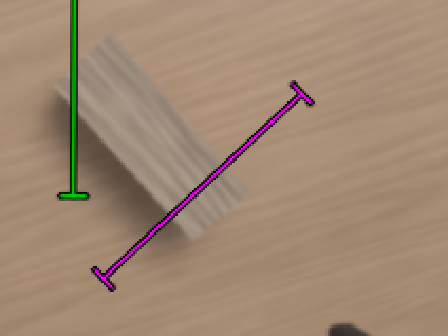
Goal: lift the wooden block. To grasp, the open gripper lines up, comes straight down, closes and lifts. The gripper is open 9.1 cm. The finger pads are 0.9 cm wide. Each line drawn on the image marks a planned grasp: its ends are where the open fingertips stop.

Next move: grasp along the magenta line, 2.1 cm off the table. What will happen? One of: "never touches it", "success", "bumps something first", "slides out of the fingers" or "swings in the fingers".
success
